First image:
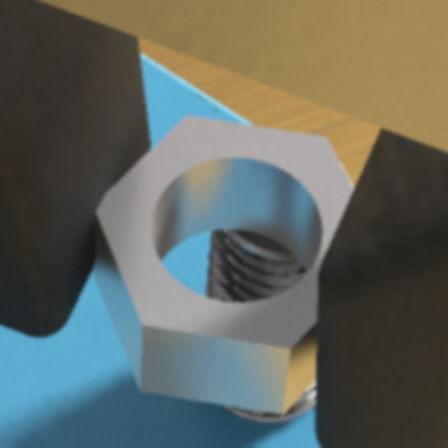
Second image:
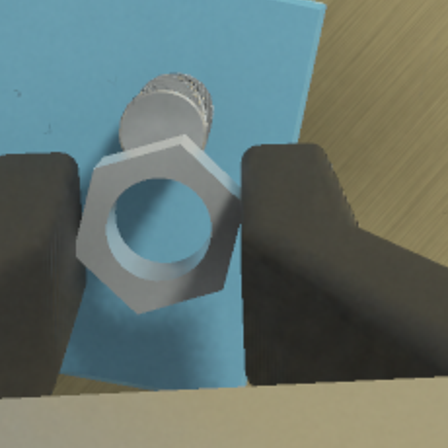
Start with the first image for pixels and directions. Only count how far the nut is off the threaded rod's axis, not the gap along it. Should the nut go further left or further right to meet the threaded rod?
right
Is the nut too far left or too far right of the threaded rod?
left
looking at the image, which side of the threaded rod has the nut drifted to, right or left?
left
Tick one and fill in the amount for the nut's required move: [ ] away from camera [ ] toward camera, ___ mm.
Away from camera, 8.5 mm
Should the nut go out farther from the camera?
Yes
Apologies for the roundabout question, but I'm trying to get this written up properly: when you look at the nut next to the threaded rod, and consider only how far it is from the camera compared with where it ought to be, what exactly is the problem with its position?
It's too close to the camera
